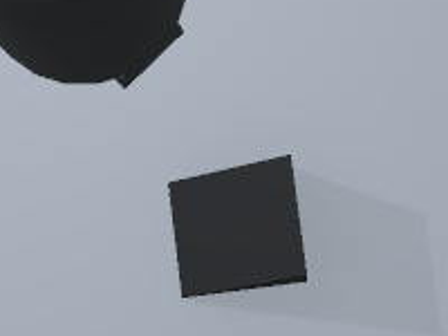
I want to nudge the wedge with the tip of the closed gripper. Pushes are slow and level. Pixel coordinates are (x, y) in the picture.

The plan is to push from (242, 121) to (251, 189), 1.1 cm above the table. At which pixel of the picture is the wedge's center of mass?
(253, 227)

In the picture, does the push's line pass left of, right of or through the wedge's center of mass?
Through it

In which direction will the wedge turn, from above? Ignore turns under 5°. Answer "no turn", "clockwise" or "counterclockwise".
no turn
